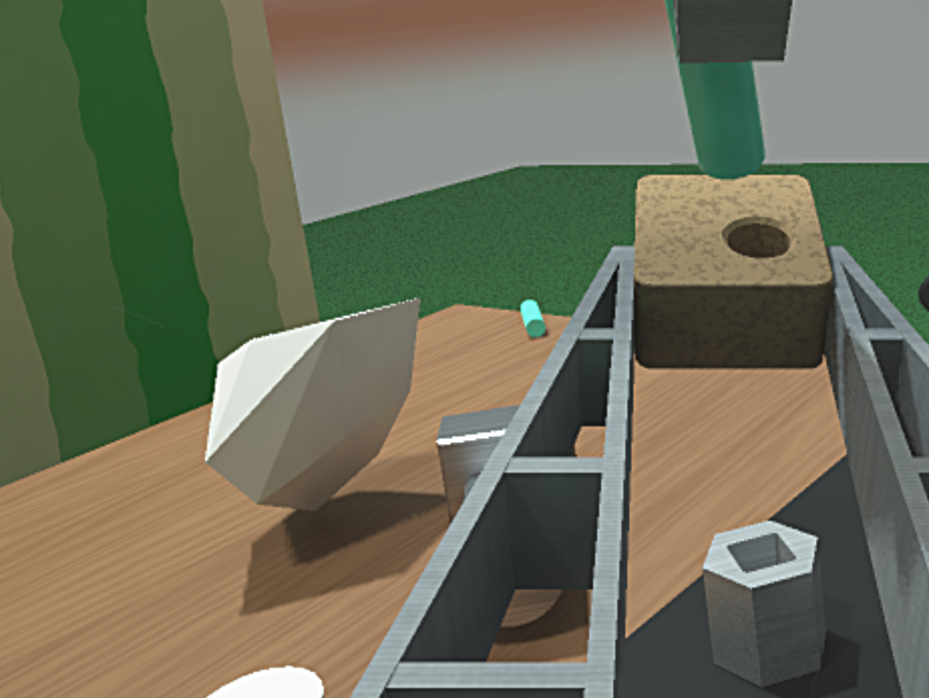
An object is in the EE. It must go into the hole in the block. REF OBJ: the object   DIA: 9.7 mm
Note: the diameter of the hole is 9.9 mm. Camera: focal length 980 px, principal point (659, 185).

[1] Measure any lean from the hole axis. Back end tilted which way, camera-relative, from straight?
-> Toward the camera.
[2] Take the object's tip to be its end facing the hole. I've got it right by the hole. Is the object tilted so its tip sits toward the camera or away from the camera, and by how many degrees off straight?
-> Tip away from the camera, 13°
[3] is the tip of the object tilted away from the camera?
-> yes
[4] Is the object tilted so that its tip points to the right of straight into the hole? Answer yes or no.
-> yes
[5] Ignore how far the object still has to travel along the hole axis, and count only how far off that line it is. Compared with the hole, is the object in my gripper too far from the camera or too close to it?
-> It's too close to the camera.
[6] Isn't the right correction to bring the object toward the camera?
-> No
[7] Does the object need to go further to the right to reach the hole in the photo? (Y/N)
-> Y
